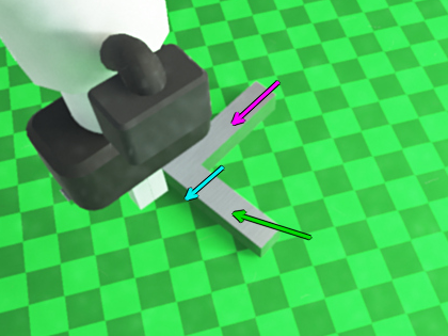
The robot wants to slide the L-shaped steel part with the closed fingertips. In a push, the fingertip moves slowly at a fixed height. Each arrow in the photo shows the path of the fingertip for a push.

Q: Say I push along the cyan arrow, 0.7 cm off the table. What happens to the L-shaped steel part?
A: It slides along with almost no turn.
